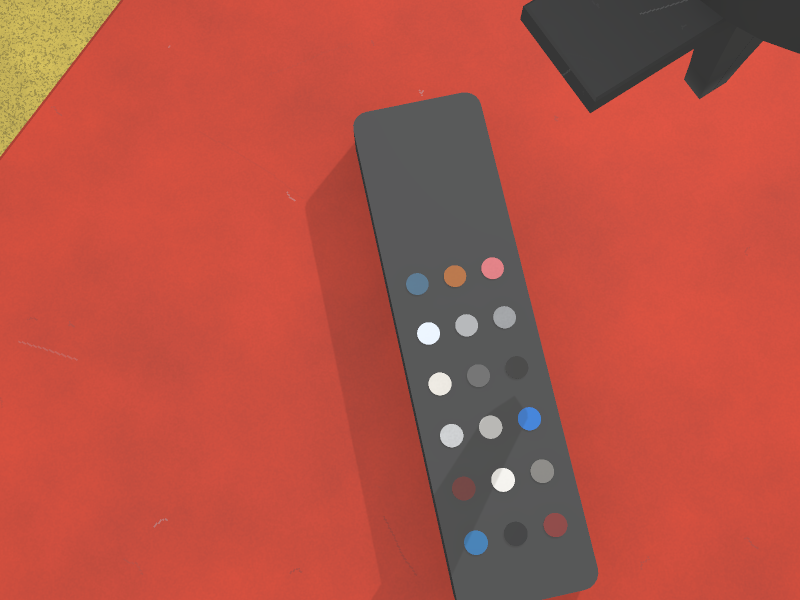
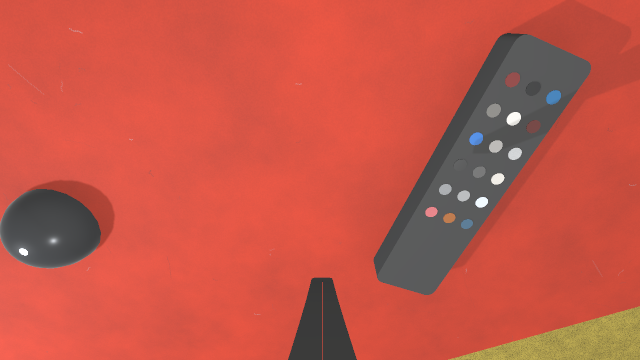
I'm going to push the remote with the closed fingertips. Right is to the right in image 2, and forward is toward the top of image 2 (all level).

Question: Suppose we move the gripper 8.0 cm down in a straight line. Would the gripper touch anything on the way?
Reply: Yes
